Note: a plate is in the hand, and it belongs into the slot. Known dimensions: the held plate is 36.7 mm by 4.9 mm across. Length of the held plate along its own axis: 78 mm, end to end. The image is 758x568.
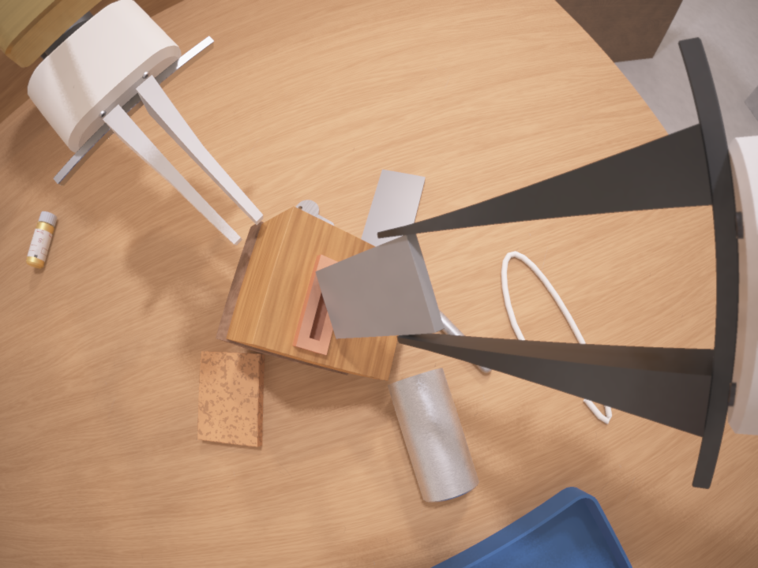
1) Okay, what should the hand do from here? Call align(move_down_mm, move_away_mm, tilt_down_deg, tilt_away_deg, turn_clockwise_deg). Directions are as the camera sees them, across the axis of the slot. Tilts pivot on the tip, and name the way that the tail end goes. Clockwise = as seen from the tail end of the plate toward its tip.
align(0.3, -0.6, 4, 4, 34)

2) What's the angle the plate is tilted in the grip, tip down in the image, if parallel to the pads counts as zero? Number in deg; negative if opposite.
10

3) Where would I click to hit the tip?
(329, 304)

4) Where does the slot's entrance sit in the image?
(323, 304)

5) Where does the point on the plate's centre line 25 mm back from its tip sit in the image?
(352, 298)

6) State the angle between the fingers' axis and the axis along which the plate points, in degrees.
11

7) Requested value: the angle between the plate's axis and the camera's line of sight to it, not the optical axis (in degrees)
27

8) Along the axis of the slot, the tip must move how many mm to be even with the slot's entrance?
5.3 mm

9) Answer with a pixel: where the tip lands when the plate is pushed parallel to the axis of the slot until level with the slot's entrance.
(324, 304)

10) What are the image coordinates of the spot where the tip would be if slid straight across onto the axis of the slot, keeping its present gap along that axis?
(328, 304)

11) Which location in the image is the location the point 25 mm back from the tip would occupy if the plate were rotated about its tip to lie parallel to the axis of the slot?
(356, 302)
